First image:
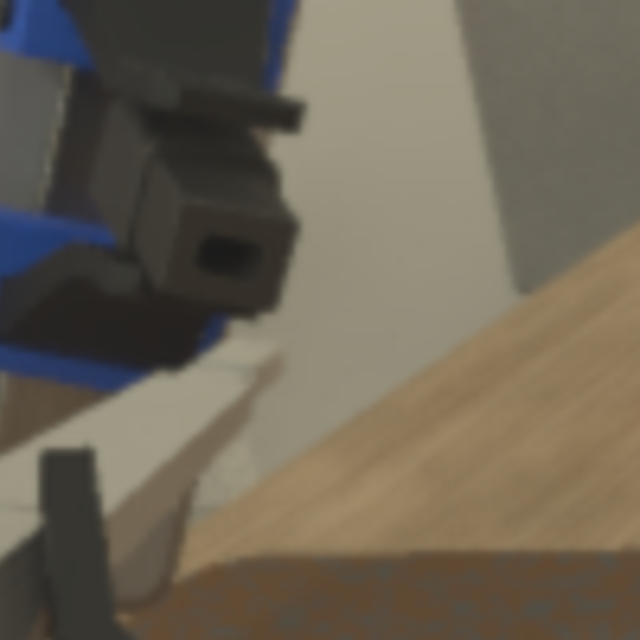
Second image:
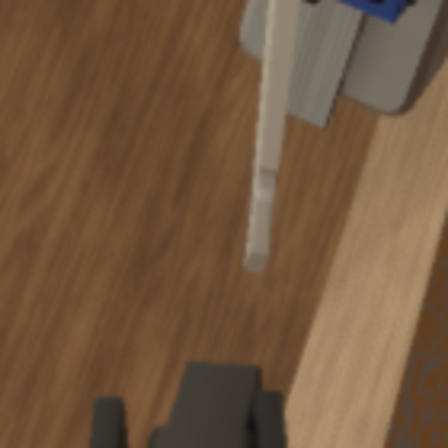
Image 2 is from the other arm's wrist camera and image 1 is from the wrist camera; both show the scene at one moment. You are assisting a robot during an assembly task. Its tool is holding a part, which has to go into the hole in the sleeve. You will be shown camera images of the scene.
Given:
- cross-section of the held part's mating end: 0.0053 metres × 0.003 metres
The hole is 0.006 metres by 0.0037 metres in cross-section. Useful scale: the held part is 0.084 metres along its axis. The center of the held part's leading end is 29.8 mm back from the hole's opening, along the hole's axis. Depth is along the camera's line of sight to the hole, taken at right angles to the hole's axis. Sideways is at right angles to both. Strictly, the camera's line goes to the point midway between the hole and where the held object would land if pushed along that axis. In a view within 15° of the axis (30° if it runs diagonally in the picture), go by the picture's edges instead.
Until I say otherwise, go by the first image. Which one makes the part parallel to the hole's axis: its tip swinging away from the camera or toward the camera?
Toward

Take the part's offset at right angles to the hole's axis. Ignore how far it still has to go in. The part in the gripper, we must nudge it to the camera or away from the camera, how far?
Away from the camera, 2 mm.

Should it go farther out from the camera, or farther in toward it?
Farther out from the camera, 2 mm.

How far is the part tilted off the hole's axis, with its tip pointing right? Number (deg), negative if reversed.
19

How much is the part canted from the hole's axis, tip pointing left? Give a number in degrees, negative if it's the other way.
-19

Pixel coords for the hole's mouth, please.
(229, 257)

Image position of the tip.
(254, 358)

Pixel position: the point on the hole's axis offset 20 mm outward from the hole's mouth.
(272, 325)

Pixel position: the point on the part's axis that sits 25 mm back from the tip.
(165, 425)

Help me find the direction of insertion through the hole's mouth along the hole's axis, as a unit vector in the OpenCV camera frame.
[-0.10, -0.31, 0.94]

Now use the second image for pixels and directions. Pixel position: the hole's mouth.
(225, 400)

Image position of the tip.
(256, 263)

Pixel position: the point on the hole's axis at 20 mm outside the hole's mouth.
(246, 319)

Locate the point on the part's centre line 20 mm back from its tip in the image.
(268, 153)

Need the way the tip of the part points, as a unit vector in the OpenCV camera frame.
[-0.10, 0.86, -0.49]

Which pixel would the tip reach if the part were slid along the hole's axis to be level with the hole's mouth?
(226, 377)

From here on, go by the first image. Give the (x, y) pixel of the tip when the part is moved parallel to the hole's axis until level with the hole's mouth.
(192, 253)
